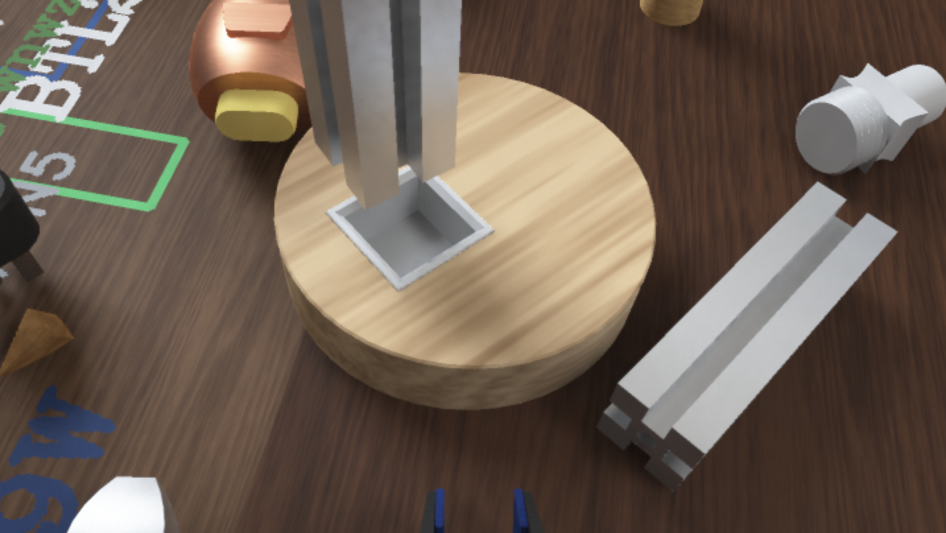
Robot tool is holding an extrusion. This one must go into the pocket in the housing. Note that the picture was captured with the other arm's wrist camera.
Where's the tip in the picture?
(384,154)

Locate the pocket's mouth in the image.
(409,220)

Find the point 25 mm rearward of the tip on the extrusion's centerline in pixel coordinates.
(379,89)

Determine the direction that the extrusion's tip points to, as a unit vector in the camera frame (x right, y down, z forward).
[-0.03, 0.49, 0.87]

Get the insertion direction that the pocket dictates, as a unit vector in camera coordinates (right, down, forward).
[-0.04, 0.52, 0.85]

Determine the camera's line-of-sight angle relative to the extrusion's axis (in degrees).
43 degrees

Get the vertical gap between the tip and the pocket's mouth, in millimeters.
24.9 mm

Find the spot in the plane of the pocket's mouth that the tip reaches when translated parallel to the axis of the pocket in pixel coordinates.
(386,210)

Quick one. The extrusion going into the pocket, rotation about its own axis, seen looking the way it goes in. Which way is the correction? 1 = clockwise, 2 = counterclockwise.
2

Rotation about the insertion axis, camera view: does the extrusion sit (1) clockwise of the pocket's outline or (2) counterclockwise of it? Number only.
1

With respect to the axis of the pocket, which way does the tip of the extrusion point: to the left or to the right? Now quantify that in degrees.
Right, 1 degree

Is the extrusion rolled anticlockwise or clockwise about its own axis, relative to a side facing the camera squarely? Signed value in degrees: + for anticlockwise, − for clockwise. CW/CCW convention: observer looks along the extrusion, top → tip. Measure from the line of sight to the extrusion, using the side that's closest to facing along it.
27

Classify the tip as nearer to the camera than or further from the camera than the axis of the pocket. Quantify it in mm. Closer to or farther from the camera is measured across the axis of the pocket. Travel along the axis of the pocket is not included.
Further, 4.3 mm

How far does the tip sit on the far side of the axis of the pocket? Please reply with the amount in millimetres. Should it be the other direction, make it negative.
4.3

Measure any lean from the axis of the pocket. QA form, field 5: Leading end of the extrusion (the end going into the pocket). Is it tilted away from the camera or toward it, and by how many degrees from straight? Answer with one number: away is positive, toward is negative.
2°
